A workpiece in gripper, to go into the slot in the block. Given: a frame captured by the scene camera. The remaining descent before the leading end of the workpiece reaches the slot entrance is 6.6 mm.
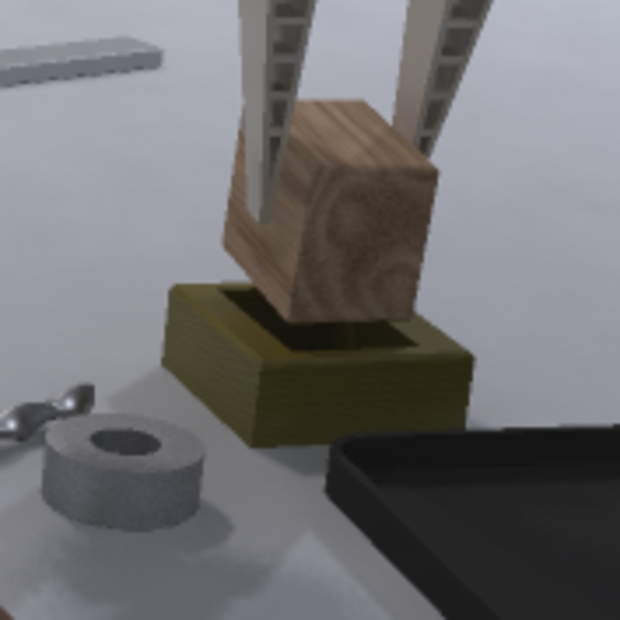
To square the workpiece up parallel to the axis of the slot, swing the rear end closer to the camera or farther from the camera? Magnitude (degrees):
5 degrees farther
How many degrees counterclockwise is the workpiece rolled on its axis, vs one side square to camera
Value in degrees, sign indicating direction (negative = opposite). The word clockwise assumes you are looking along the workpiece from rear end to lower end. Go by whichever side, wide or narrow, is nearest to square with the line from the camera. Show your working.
Across its lower end, its midline runs from [256, 286] to [371, 283]
Square to the camera, that would run from [252, 274] to [376, 295]
So it's rolled about 26° counterclockwise
Answer: 26
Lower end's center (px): [314, 284]
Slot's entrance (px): [316, 317]
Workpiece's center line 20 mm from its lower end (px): [327, 209]
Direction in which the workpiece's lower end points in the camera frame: [-0.14, 0.90, 0.42]
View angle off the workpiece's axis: 67 degrees
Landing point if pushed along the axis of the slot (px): [311, 310]
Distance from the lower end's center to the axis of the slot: 5.3 mm
